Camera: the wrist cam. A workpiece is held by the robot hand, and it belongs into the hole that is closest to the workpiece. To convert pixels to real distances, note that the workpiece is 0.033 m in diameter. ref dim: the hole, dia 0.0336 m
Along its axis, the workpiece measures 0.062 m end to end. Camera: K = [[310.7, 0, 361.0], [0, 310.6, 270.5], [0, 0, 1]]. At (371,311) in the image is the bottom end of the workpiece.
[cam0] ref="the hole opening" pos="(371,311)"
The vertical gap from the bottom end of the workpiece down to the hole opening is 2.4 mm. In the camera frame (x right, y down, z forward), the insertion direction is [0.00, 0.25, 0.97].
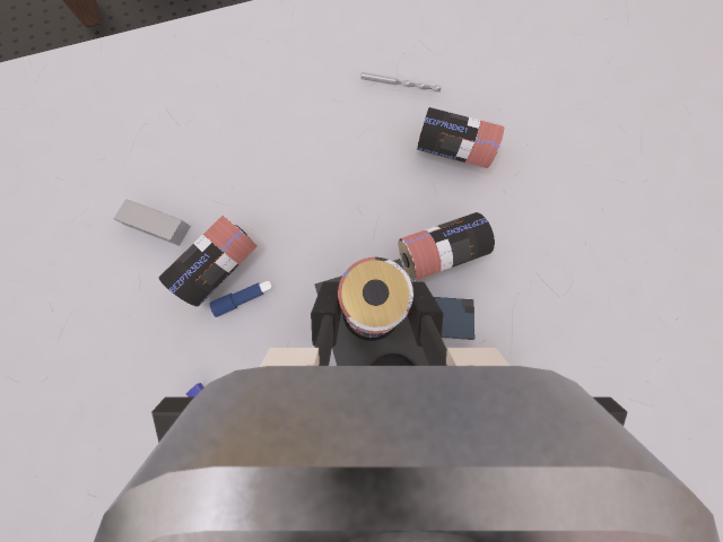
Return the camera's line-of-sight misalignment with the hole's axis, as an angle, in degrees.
7.5°

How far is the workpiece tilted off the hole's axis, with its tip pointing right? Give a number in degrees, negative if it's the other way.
0.0

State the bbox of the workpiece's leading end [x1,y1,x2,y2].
[345, 285, 397, 337]

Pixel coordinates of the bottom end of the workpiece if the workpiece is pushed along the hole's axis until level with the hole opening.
(371,311)

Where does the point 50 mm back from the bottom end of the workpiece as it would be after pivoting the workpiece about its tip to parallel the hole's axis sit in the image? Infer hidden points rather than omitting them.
(374,297)

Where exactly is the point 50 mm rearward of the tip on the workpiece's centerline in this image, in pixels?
(374,297)

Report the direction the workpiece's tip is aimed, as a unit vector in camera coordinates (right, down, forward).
[0.00, 0.26, 0.97]

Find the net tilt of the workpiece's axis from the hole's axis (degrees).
0.0°
